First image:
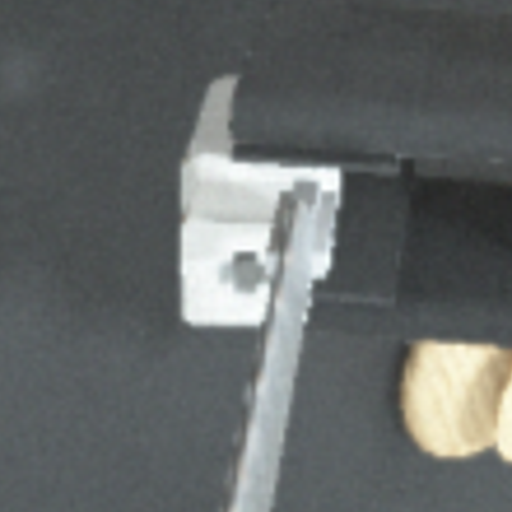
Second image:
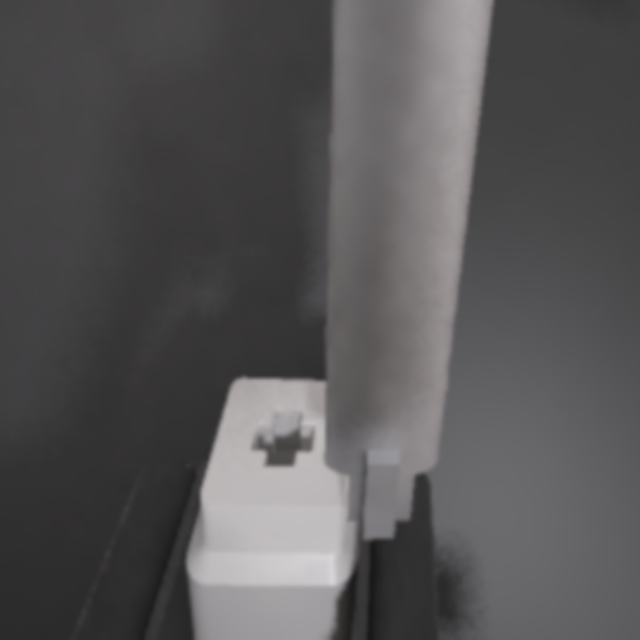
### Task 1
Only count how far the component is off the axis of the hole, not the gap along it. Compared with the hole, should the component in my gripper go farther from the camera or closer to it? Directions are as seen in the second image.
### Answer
It should go farther from the camera.
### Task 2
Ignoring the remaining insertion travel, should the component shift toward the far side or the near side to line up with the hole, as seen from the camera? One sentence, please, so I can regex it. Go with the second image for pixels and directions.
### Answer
It should shift toward the far side.
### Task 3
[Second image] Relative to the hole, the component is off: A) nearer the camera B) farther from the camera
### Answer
A
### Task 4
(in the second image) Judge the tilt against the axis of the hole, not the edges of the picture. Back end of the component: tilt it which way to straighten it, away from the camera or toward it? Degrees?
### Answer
Toward the camera, 1.8°
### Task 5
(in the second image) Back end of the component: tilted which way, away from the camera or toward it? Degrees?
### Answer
Away from the camera, 1.8°
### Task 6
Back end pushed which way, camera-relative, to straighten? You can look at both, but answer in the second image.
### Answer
Toward the camera.
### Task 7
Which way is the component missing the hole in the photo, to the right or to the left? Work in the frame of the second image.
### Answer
It's missing it to the right.
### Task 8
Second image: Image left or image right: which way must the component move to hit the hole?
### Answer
Image left
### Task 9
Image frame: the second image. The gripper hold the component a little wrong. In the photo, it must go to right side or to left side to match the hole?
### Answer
Left side
